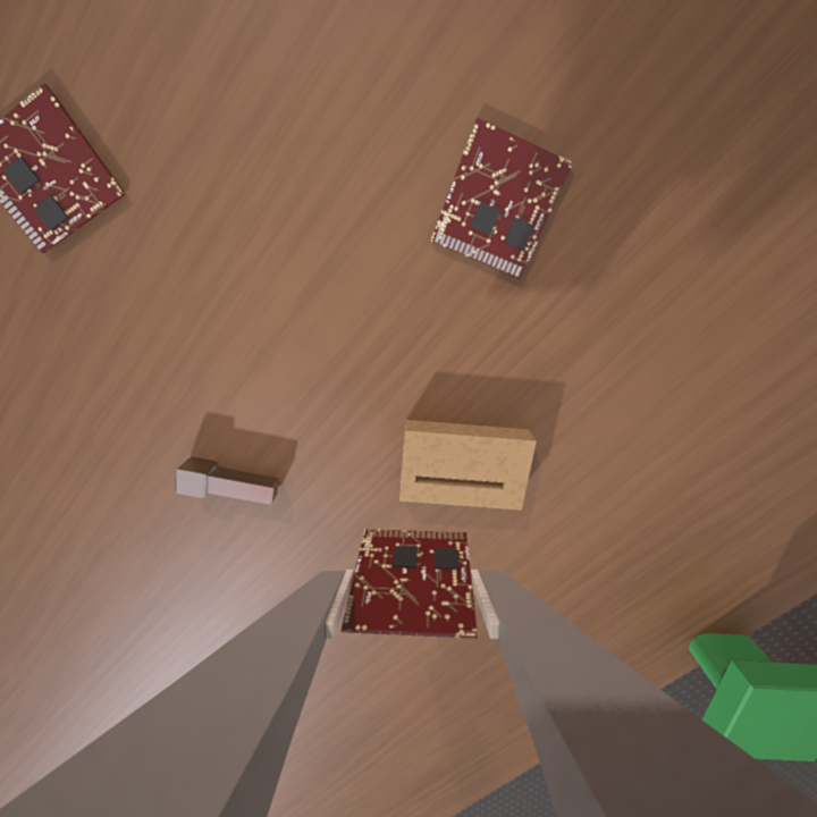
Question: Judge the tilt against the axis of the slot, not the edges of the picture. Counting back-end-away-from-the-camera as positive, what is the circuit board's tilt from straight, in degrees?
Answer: 2.2 degrees

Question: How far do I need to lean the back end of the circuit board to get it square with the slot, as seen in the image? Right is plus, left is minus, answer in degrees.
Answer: 2.8°

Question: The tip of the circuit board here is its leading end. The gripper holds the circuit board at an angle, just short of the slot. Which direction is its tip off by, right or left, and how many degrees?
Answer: Right, 2.8 degrees

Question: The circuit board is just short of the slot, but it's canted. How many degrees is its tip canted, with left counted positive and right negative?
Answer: -2.8°

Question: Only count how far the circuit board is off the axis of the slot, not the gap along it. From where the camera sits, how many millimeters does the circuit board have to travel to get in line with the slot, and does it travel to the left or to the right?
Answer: 20.3 mm, to the right

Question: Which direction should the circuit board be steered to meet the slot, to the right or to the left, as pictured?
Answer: It should be steered to the right.

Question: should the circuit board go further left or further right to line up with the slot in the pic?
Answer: further right

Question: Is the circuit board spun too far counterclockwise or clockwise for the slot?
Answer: Counterclockwise

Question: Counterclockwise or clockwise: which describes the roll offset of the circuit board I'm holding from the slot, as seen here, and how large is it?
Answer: Counterclockwise, 4.7°.

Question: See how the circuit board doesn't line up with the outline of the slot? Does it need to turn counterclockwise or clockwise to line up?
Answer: clockwise
